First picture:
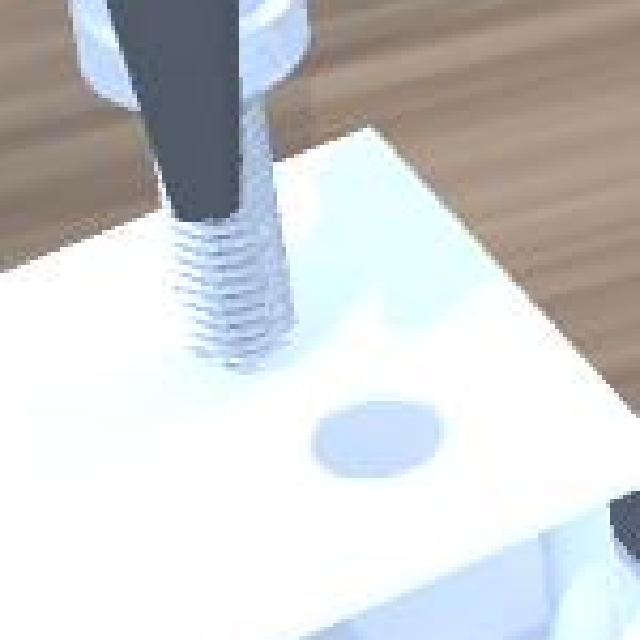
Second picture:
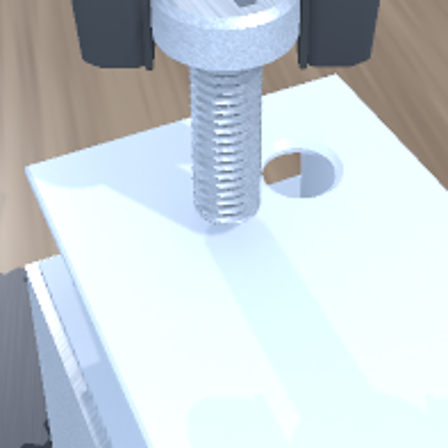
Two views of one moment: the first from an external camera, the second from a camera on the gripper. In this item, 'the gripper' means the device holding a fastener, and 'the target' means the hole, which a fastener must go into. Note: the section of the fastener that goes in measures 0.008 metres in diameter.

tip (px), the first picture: (240, 330)
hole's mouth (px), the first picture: (376, 426)
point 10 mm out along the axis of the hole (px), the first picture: (359, 311)
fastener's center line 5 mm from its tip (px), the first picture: (231, 273)
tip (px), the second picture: (227, 202)
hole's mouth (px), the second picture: (298, 167)
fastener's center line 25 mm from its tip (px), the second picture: (225, 22)
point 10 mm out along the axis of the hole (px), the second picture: (301, 103)
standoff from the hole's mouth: 2.5 mm
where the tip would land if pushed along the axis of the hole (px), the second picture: (227, 218)
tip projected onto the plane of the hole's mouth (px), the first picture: (245, 358)
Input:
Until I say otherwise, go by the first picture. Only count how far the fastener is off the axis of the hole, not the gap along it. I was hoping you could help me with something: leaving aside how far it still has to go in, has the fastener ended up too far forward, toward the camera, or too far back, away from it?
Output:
back
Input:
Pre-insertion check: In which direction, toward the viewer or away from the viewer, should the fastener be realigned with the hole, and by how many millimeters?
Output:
Toward the viewer, 9.6 mm
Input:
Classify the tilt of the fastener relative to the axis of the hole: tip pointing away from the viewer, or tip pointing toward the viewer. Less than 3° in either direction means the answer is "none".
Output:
none
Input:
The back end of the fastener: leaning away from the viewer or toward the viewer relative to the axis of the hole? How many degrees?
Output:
0°
